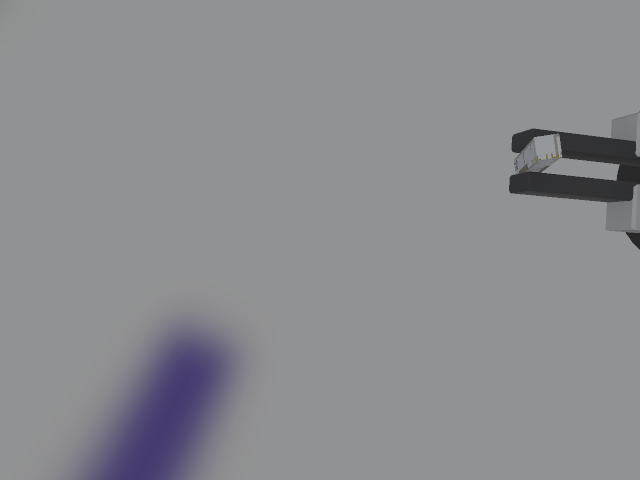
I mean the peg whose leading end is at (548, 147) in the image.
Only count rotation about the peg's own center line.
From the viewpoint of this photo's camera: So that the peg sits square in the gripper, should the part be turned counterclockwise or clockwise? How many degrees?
clockwise, 10.4°
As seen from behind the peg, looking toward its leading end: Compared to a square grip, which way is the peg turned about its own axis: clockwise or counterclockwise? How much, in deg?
clockwise, 10.4°
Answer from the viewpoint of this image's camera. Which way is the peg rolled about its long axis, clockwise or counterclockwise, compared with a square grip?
counterclockwise
